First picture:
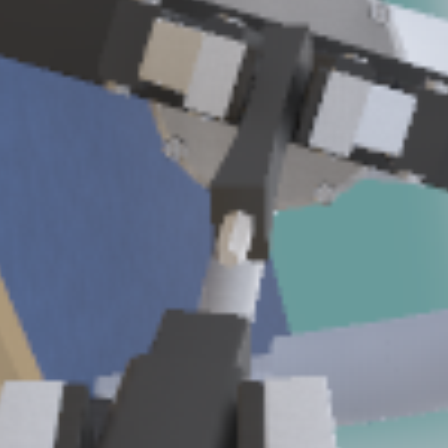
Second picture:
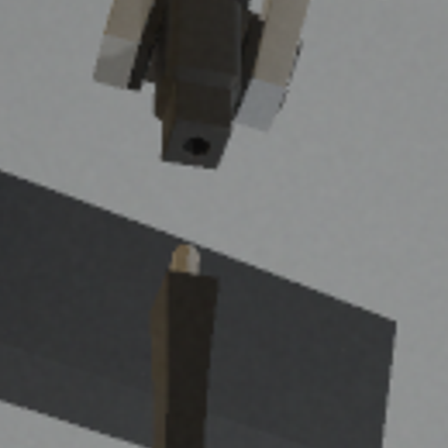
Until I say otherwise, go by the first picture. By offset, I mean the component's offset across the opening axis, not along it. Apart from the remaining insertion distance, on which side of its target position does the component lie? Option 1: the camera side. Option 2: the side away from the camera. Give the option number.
2

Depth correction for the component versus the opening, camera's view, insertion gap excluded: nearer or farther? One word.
nearer

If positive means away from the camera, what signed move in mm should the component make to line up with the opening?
-3.6 mm

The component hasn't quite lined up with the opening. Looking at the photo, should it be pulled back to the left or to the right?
It should be pulled back to the right.

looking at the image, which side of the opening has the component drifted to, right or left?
left
